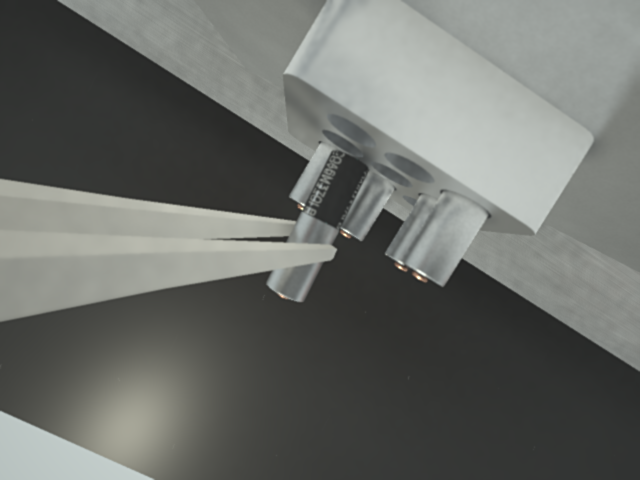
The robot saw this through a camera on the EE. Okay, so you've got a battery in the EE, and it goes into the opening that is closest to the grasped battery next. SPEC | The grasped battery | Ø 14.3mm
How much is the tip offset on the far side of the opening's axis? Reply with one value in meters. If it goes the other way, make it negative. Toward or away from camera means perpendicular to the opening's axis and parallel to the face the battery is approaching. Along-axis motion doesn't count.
-0.0009

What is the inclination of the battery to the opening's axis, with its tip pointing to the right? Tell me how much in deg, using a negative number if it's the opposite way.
-5

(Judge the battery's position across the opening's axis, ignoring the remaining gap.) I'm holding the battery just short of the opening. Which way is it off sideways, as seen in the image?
Right.

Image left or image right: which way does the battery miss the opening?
Image right

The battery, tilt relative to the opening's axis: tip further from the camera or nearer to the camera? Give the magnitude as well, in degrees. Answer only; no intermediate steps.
0 deg
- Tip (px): [350, 159]
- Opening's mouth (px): [342, 143]
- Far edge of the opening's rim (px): [340, 148]
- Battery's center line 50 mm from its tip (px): [284, 292]
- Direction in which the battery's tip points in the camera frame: [0.45, -0.89, -0.03]
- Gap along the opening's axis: 0.0033 m
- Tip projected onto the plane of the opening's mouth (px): [355, 151]
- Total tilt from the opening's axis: 5 deg
